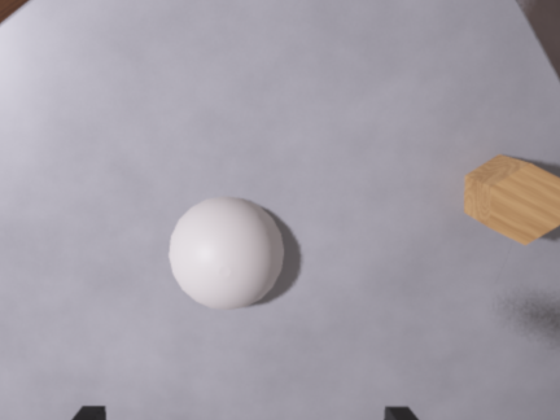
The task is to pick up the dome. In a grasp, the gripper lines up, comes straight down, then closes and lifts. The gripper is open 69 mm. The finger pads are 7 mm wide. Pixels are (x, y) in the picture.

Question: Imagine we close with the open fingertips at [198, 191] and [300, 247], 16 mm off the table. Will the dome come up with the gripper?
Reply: No
